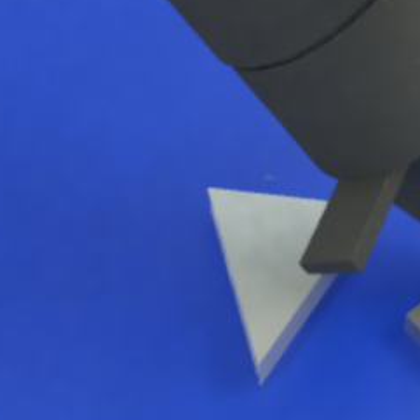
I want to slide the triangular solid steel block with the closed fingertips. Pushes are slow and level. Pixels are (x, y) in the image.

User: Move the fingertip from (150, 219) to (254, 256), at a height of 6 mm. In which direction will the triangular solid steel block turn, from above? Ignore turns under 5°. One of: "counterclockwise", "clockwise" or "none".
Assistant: clockwise
